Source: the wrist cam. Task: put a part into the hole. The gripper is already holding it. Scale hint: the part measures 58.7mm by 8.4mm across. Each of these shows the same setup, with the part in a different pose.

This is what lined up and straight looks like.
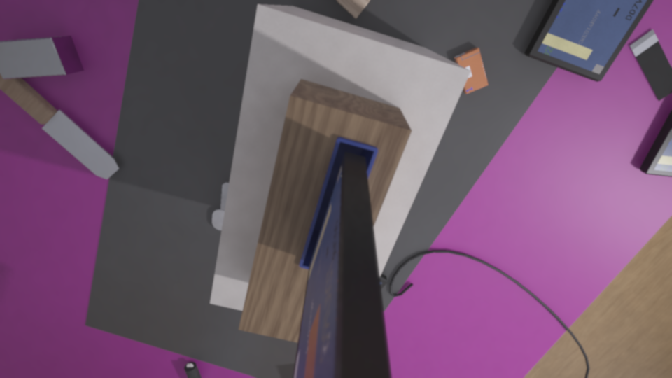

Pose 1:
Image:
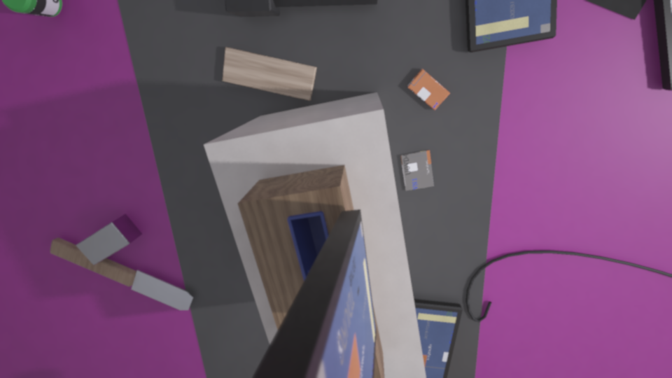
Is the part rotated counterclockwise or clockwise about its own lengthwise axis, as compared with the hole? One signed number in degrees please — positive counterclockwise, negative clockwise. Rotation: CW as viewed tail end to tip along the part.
-3

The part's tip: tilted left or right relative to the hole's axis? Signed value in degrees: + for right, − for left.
5
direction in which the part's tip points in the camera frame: [0.14, -0.18, 0.97]
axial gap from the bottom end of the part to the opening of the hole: 6.0 mm

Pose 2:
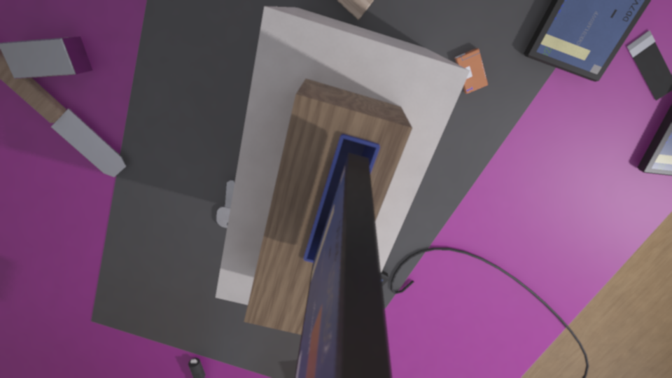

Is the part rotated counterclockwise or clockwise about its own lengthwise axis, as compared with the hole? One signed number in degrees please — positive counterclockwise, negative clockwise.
0

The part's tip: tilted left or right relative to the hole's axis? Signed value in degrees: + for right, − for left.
1
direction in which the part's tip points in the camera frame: [0.04, -0.45, 0.89]
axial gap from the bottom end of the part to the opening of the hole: 6.1 mm

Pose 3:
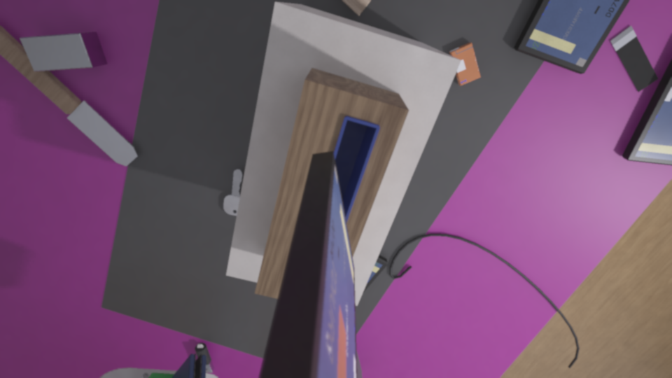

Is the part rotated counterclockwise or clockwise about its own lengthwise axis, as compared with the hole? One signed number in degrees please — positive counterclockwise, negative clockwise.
25

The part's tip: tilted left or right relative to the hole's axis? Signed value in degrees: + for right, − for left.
0
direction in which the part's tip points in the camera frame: [0.03, -0.45, 0.89]
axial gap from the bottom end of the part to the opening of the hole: 26.1 mm
